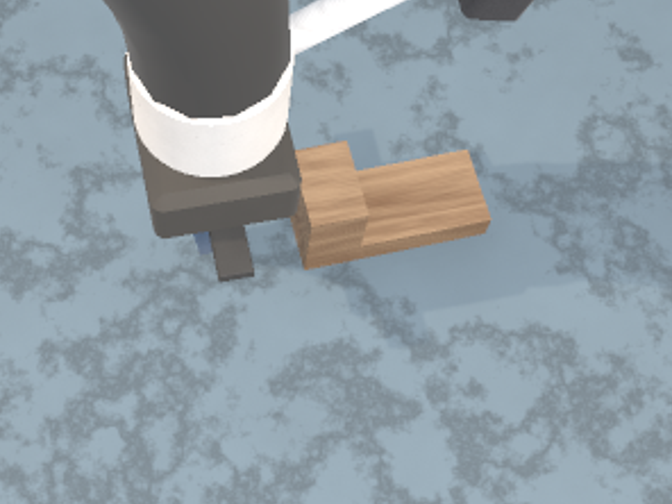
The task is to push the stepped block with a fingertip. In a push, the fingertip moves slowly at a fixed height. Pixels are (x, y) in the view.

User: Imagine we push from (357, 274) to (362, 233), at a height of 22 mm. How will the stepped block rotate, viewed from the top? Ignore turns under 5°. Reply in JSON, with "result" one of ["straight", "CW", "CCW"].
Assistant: {"result": "straight"}
